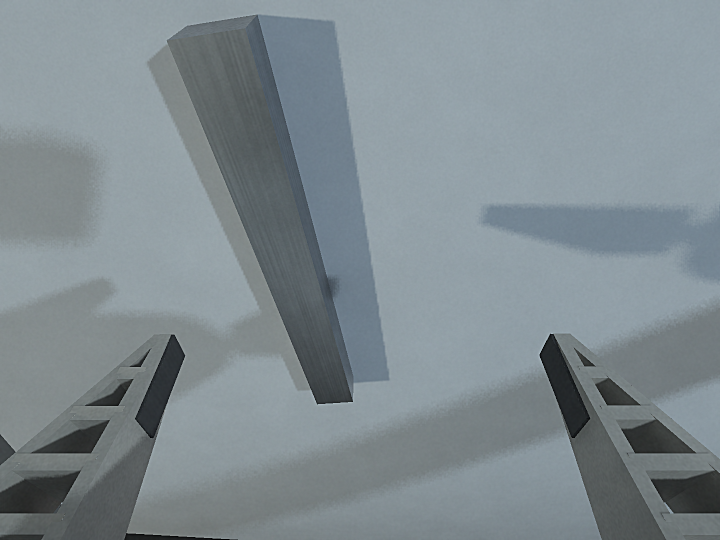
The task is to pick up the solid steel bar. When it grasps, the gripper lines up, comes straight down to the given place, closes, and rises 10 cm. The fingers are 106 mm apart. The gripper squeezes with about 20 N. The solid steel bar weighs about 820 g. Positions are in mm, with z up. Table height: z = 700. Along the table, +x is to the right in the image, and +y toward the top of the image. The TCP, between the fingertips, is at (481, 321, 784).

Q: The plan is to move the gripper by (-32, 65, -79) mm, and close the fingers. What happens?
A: It swings in the fingers, since they grip too far from its center of mass.
